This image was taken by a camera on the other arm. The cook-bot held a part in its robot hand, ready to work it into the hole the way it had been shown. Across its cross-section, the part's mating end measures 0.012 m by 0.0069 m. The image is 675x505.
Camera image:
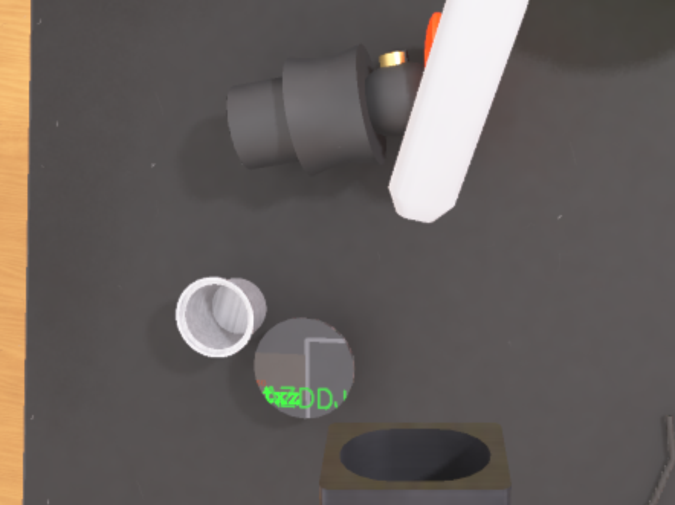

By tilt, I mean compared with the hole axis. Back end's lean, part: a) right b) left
a

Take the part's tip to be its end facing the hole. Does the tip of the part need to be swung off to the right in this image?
Yes.

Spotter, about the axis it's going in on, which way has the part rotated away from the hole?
Counterclockwise

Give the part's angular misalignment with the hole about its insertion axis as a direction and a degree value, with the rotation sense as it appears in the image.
anticlockwise 7 deg

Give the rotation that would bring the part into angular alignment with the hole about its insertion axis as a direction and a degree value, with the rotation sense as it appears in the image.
clockwise 7 deg

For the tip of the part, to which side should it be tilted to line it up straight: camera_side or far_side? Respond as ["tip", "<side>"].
["tip", "camera_side"]

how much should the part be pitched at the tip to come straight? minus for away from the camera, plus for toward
+17°

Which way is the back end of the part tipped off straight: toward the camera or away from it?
The back end is tipped toward the camera.

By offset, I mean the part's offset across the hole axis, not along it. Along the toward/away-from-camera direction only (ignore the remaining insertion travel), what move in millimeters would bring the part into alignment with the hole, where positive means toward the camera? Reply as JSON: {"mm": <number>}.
{"mm": 61}

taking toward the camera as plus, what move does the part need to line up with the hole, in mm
+61 mm
